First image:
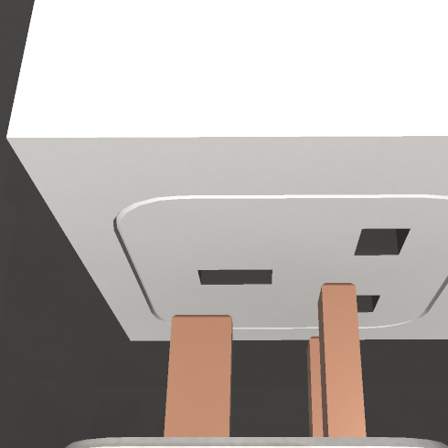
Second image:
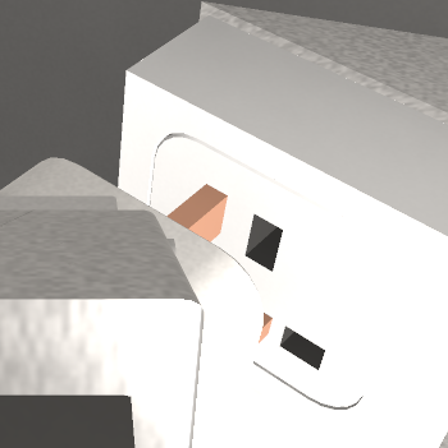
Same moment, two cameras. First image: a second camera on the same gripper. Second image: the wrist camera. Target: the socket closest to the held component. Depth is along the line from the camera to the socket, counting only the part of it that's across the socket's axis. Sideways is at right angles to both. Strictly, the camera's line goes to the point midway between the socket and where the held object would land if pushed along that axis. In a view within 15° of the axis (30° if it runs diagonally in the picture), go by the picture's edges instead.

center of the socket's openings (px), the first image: (294, 277)
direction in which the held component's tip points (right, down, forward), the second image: [0.68, -0.55, 0.49]
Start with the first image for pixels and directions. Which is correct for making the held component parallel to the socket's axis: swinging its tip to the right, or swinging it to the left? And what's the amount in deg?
left, 0.3 degrees
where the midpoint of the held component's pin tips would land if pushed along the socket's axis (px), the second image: (219, 232)
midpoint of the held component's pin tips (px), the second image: (209, 241)
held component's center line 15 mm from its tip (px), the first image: (257, 434)
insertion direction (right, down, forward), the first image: [-0.01, -0.87, 0.49]
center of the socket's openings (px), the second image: (255, 275)
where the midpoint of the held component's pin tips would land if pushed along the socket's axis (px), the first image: (258, 297)
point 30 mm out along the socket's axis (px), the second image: (138, 383)
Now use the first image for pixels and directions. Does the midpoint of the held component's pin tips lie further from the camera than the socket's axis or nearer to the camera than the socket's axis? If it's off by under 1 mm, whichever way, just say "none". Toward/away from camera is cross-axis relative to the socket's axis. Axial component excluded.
further
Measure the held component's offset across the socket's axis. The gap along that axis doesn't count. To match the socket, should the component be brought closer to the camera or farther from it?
Closer
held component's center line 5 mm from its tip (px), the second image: (190, 257)
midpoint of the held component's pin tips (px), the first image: (258, 318)
